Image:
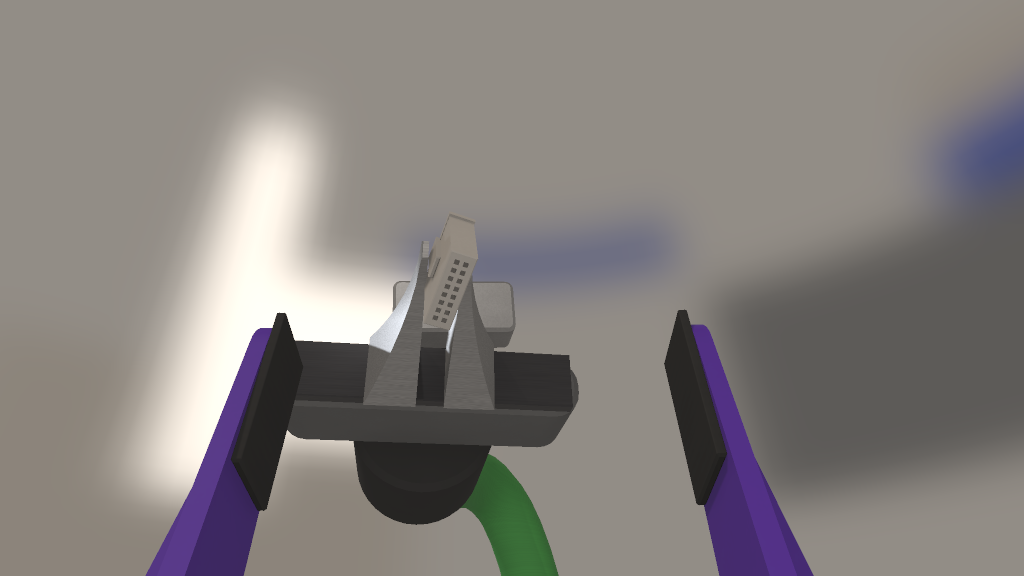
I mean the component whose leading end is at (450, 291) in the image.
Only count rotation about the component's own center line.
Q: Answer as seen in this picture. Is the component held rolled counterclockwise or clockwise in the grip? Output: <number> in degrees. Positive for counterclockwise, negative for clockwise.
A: -14

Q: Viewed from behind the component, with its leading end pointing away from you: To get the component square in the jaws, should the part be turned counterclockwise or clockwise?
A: Clockwise
